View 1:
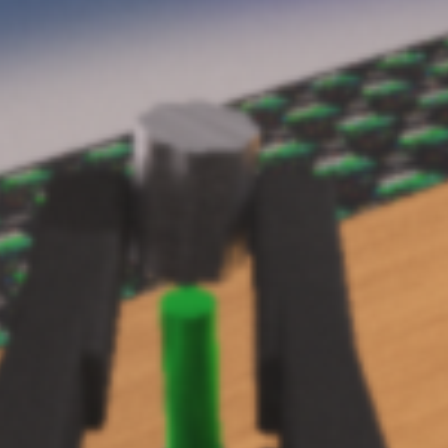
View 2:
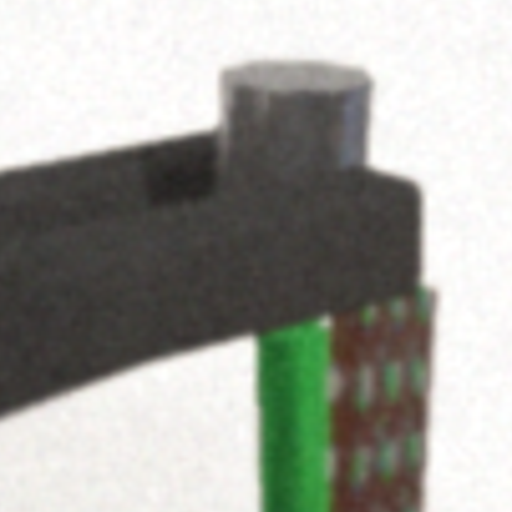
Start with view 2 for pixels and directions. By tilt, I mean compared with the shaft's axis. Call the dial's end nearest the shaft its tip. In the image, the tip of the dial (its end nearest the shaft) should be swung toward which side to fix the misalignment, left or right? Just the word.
right
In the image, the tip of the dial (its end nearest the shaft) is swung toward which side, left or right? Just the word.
left
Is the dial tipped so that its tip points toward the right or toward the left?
Its tip points toward the left.
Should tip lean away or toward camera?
toward
